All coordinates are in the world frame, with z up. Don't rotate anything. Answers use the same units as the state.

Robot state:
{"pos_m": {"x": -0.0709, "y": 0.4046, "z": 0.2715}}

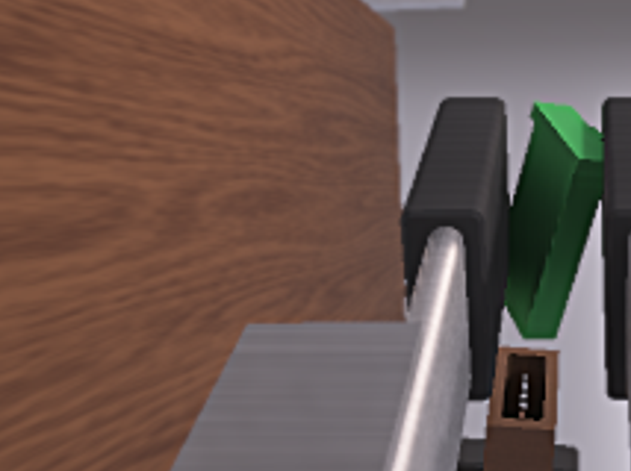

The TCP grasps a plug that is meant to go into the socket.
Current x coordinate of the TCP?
-0.0709
